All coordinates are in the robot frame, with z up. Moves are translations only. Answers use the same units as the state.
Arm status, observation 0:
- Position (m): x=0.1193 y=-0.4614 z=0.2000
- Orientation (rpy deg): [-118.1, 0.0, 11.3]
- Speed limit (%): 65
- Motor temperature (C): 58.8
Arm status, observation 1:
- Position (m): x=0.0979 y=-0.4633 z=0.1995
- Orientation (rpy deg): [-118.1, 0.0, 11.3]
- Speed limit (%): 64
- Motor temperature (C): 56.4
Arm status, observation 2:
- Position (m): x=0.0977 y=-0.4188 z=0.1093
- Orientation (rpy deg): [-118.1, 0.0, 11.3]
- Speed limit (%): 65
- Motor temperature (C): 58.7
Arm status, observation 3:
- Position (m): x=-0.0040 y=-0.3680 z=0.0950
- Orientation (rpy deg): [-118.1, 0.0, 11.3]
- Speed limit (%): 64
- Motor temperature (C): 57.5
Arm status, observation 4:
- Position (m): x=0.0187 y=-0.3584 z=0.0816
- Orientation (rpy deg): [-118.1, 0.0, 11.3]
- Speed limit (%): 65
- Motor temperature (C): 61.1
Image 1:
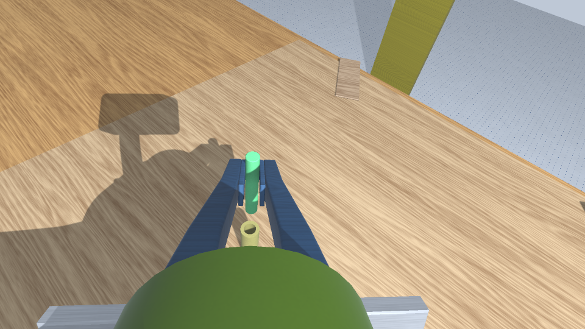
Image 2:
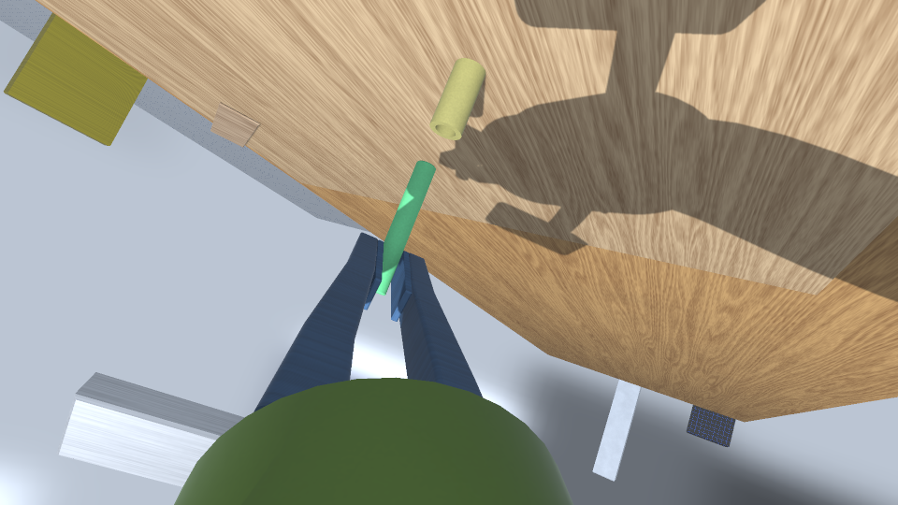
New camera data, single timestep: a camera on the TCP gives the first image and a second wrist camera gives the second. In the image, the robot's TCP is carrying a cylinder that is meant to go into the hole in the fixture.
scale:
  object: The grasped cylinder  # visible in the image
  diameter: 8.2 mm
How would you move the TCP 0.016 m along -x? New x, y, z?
x=0.0027 y=-0.3584 z=0.0816

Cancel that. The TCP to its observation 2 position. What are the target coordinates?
x=0.0977 y=-0.4188 z=0.1093

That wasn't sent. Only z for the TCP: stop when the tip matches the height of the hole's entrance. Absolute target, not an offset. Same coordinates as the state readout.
x=0.0187 y=-0.3584 z=0.0685
